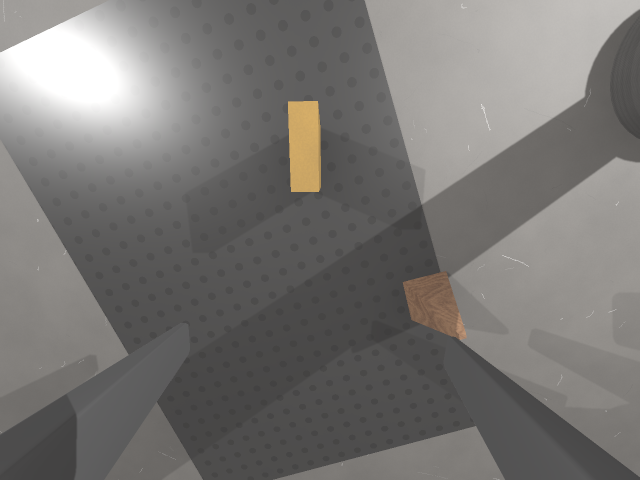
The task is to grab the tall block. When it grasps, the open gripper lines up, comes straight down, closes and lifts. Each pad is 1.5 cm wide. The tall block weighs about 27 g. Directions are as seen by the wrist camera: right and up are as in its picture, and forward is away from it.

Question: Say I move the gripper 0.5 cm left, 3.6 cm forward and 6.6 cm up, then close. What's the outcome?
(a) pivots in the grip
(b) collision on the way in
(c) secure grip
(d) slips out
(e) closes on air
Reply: c

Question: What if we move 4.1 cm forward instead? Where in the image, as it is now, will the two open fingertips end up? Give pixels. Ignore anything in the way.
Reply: (224, 310) and (411, 320)

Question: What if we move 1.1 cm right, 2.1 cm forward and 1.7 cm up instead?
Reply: (231, 286) and (446, 297)
